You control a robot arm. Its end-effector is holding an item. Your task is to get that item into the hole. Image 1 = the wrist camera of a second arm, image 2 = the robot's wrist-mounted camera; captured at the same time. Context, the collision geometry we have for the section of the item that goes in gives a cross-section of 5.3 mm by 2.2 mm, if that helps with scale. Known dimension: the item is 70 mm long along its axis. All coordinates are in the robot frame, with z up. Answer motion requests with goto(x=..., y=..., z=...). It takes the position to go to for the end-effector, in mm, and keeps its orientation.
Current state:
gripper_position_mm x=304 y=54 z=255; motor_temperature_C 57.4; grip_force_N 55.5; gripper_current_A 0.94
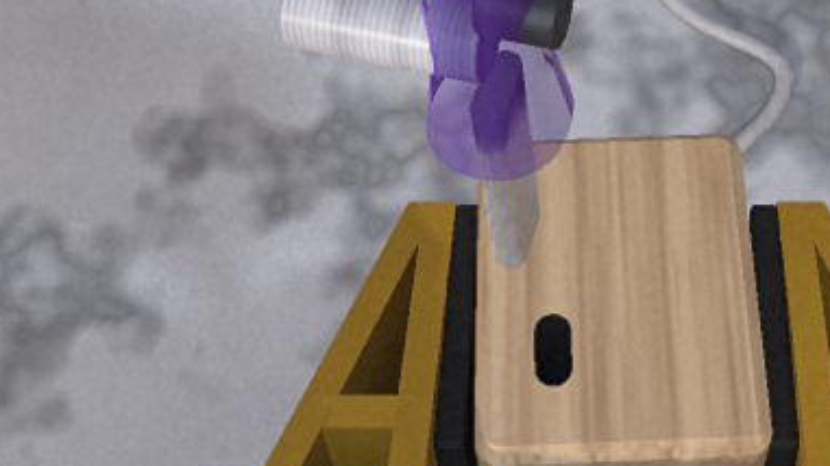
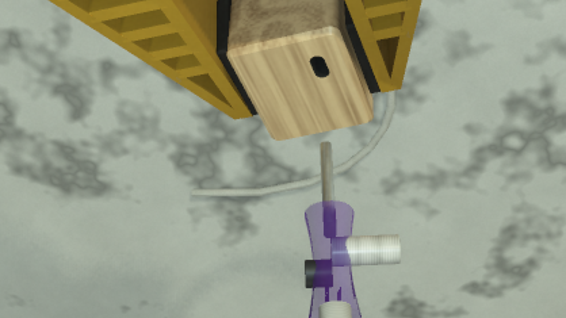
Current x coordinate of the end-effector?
304 mm

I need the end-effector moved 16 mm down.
goto(x=304, y=54, z=239)
